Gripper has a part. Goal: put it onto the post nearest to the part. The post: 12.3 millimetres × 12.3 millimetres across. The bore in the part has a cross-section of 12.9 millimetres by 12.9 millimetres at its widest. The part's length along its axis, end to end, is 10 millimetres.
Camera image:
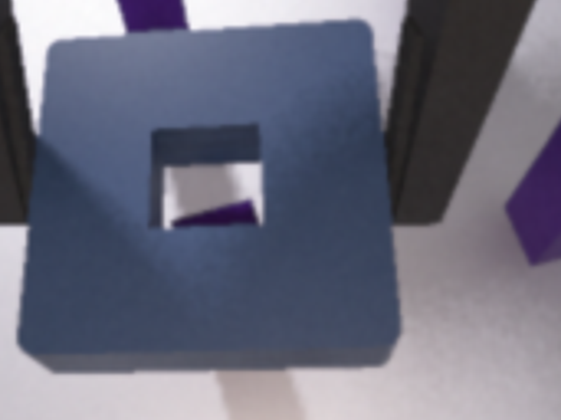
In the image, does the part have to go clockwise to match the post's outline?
No.
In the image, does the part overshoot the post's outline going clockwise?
Yes.
